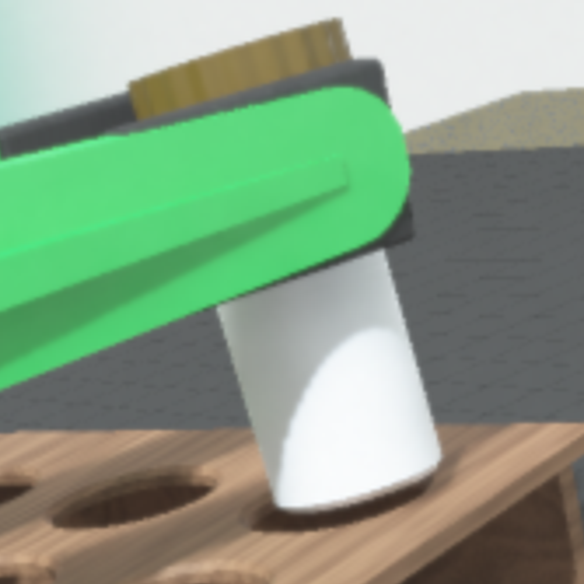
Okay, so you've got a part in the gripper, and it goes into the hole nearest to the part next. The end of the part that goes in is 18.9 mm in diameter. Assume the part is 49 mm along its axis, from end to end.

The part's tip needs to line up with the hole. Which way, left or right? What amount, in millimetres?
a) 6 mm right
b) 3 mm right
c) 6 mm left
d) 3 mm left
d
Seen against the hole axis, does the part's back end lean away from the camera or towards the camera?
Away
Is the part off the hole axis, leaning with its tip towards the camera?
Yes
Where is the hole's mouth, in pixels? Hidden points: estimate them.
(334, 497)
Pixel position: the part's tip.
(360, 487)
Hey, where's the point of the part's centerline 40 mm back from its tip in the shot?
(257, 131)
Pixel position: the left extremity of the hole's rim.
(244, 517)
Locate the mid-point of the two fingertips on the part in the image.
(310, 148)
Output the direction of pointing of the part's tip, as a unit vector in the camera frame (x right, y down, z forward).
[0.29, 0.94, 0.18]
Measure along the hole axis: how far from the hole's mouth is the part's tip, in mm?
1 mm
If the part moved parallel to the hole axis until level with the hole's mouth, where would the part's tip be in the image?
(363, 499)
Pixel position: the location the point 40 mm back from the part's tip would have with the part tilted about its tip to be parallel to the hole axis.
(285, 127)
